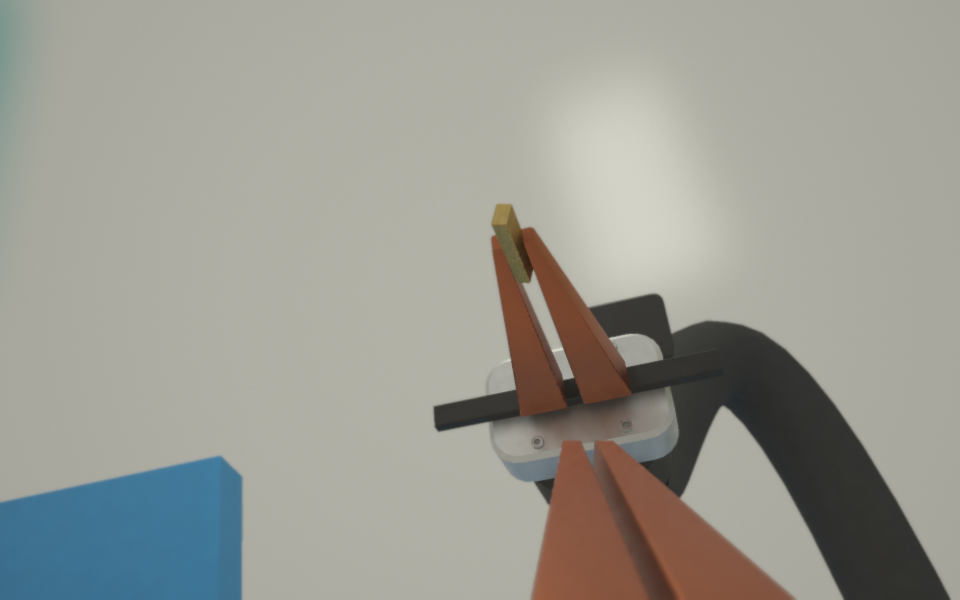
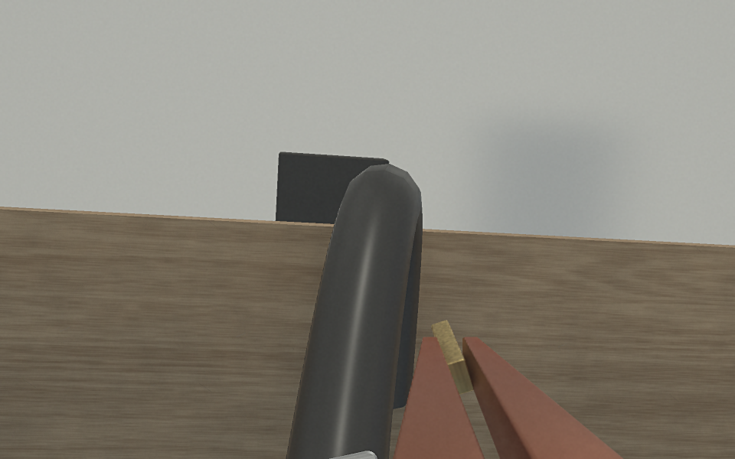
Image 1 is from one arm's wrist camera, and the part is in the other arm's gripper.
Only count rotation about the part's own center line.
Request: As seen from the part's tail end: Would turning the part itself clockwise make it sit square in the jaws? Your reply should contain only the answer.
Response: yes

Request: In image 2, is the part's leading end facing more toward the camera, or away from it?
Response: away

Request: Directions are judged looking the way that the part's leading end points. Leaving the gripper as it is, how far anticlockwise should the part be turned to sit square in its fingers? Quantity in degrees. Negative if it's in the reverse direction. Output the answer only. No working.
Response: -18

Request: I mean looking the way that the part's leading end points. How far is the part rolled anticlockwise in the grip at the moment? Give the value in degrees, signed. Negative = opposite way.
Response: 18
